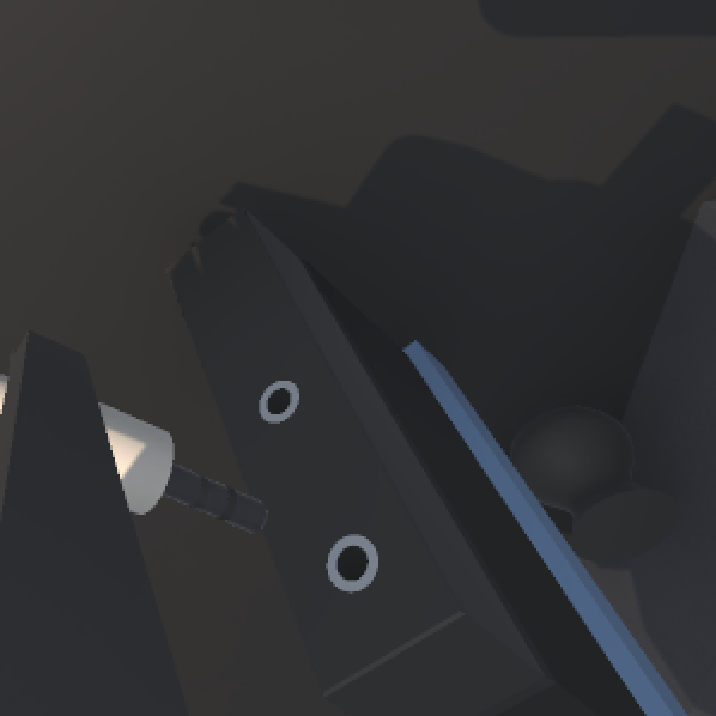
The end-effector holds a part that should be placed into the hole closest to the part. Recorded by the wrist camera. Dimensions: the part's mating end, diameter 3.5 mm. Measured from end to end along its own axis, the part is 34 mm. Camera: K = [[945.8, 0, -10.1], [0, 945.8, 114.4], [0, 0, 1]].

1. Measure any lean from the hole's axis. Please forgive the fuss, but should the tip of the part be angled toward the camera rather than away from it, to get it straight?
No
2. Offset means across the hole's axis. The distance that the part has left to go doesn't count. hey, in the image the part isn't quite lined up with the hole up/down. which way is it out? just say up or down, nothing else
down
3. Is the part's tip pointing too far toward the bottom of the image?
No
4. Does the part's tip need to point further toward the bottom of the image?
Yes
